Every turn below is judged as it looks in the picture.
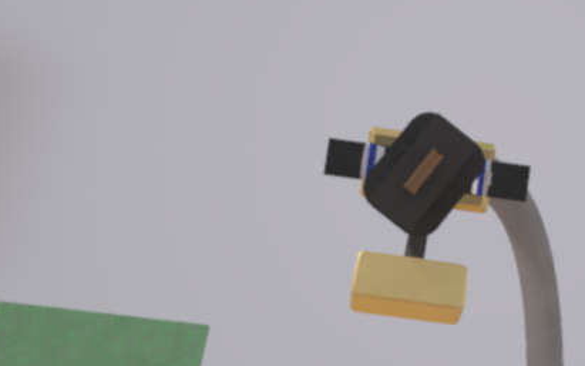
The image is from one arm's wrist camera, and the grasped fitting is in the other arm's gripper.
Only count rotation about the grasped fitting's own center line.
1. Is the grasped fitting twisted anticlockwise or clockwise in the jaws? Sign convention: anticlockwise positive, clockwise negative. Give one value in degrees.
-30
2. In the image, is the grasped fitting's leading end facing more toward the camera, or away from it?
Toward
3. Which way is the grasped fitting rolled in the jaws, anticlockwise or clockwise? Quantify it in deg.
30° clockwise
